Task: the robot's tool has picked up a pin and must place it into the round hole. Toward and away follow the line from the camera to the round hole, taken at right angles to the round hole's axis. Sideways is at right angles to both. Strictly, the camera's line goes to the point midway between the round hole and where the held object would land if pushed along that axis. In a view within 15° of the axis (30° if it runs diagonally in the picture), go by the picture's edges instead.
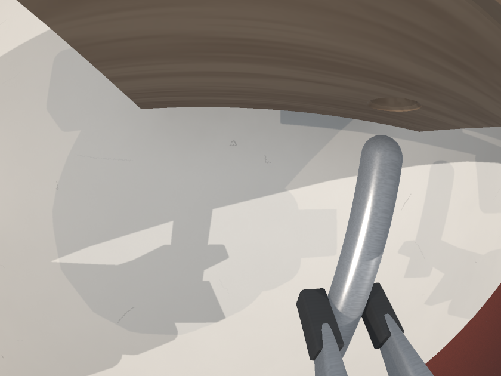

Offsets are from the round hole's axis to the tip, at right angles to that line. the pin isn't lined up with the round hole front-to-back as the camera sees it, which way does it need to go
forward, toward the camera
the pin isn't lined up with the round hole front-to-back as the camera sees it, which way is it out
back, away from the camera
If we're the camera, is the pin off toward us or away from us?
away from us
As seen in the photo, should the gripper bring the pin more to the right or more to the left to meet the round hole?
It should bring it more to the right.
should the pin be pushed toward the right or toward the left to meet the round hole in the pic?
toward the right
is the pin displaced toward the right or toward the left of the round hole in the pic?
toward the left
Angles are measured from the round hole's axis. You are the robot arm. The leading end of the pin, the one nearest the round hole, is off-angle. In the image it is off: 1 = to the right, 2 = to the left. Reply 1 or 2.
1
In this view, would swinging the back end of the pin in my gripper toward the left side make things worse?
Yes
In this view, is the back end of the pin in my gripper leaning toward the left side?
Yes
